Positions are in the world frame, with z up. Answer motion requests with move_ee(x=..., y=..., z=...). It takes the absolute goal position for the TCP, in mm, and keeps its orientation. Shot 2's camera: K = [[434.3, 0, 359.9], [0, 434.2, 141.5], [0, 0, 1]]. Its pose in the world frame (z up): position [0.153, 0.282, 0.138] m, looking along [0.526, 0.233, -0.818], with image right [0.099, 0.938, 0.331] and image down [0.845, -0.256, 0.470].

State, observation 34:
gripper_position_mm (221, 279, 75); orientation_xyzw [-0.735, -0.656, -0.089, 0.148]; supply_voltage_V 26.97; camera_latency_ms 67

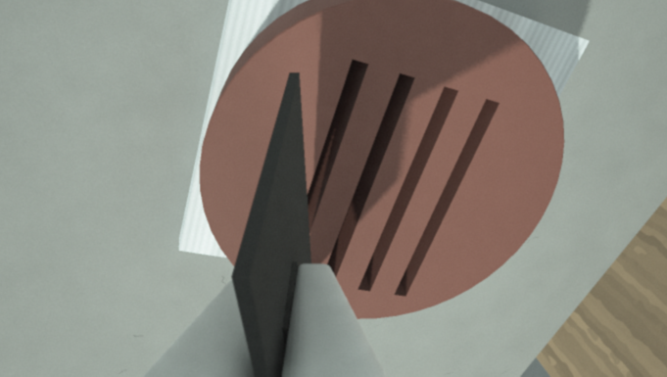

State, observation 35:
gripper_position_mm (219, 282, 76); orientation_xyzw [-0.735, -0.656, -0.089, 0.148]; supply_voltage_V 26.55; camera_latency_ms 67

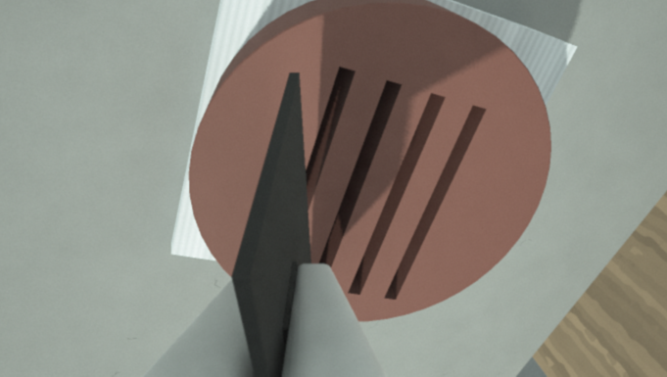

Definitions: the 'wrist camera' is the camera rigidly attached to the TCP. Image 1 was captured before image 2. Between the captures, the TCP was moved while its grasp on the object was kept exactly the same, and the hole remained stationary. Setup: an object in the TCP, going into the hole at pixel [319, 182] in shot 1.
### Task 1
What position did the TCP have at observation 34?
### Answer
(221, 279, 75)
